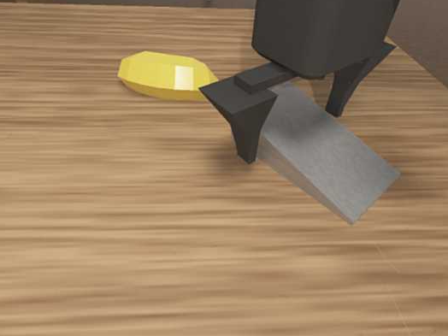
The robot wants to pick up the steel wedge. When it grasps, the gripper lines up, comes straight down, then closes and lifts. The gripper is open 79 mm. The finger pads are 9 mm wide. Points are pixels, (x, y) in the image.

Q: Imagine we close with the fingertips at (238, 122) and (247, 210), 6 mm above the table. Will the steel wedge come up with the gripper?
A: No
